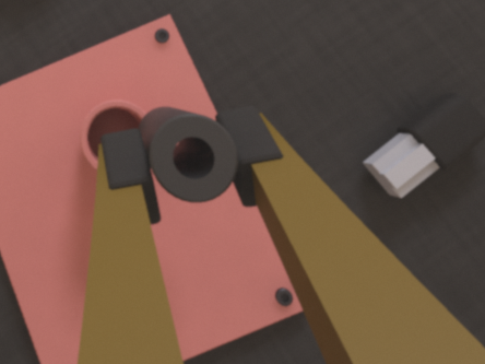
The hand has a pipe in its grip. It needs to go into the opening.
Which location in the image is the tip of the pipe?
(166, 135)

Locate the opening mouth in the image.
(118, 138)

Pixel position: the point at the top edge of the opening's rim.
(117, 107)

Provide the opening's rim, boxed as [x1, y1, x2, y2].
[87, 107, 148, 170]

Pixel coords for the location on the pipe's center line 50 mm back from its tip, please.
(189, 154)

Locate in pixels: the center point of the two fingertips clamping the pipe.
(180, 141)

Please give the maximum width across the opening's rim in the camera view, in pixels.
64 px

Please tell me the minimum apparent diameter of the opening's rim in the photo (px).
60 px

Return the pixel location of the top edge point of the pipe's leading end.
(165, 106)

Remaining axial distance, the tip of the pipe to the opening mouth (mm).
Unclear from nearly end-on: probably 1 to 19 mm. A look from the side would settle it.

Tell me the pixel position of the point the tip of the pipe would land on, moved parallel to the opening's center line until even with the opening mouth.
(164, 135)

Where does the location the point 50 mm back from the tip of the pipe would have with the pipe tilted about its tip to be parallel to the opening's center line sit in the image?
(200, 146)

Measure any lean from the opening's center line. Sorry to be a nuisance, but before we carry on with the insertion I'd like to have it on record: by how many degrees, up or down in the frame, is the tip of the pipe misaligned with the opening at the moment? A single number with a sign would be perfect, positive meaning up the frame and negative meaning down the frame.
+2°

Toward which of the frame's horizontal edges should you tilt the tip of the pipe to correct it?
Toward the bottom edge

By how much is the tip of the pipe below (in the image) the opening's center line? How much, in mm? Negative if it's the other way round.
-1.0

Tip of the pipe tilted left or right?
Right

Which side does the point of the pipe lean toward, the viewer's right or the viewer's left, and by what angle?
The viewer's right, 2°
